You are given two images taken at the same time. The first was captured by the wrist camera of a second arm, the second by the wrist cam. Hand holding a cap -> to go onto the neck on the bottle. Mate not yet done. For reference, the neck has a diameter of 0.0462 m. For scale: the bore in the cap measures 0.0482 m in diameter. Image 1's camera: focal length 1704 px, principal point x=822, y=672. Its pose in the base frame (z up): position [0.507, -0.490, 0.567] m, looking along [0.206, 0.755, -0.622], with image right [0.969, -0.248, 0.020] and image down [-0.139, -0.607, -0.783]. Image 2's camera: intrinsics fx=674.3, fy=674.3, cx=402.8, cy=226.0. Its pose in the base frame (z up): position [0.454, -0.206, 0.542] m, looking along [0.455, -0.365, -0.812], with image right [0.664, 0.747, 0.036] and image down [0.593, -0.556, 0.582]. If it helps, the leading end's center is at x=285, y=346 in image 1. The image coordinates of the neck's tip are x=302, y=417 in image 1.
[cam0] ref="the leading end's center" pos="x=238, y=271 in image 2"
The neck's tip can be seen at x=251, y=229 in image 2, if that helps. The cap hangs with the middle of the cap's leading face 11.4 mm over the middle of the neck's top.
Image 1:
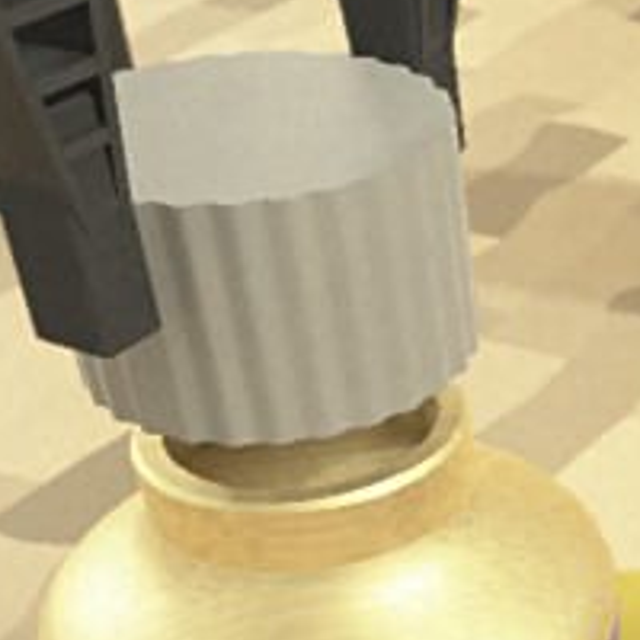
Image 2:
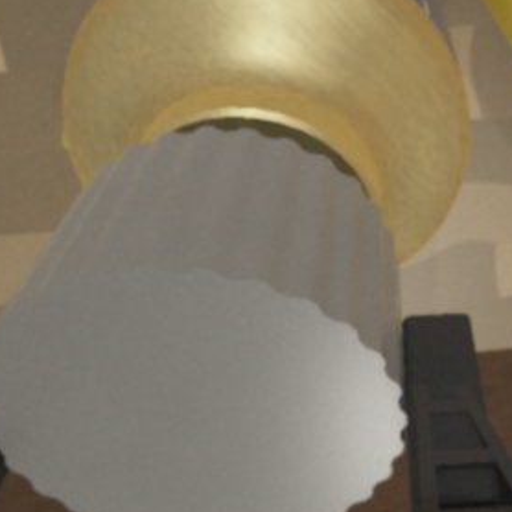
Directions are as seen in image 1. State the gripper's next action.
It's lined up and straight, so push it straight on.
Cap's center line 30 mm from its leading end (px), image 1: x=243, y=129
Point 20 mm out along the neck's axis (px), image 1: x=276, y=286
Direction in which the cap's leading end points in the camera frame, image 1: [-0.02, 0.78, 0.62]
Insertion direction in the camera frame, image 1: [-0.02, 0.78, 0.62]
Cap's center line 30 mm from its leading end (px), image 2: x=199, y=421
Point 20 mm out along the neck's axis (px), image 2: x=232, y=307
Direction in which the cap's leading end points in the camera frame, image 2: [-0.04, -0.58, 0.81]
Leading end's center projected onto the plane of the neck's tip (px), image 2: x=248, y=230
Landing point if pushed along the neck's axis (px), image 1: x=299, y=419
